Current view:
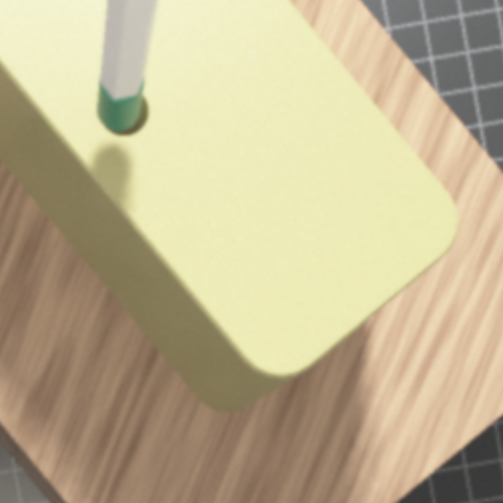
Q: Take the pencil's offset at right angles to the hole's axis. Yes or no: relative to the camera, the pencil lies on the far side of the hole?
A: No
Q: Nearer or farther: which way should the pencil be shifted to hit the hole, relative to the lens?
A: Farther
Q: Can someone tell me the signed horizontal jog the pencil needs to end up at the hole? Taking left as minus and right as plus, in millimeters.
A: +1.1 mm
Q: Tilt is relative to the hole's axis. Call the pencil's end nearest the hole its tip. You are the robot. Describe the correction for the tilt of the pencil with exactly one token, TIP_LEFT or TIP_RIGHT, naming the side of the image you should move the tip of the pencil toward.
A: TIP_LEFT
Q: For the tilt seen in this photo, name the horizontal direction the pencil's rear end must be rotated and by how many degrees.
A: Right, 2°
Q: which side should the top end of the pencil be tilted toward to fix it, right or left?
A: right
